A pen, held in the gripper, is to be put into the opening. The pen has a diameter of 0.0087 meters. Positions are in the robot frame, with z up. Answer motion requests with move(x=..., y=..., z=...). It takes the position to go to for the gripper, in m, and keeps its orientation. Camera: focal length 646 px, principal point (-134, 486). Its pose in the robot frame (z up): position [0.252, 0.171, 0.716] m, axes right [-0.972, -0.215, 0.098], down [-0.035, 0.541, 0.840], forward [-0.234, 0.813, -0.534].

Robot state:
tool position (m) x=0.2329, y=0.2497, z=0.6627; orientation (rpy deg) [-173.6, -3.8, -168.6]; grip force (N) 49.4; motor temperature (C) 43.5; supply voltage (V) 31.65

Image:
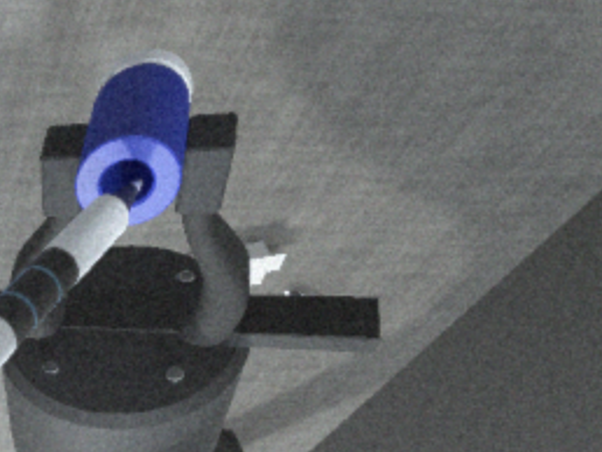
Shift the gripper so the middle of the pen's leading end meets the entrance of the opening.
move(x=0.2344, y=0.2515, z=0.6611)
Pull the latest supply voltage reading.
31.65 V
